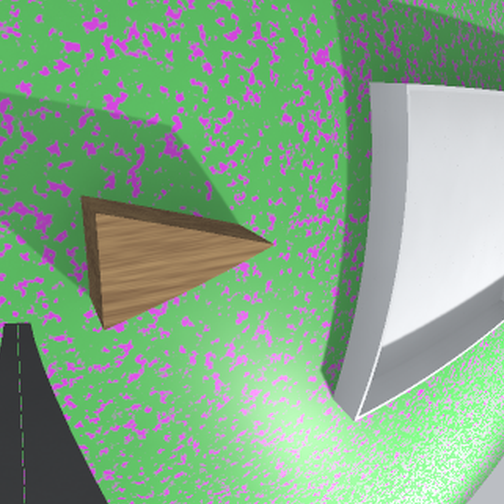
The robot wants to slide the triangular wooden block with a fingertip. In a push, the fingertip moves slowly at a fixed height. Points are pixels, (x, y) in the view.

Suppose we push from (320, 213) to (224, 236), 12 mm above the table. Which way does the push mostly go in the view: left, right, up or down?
left

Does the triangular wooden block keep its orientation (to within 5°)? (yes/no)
yes
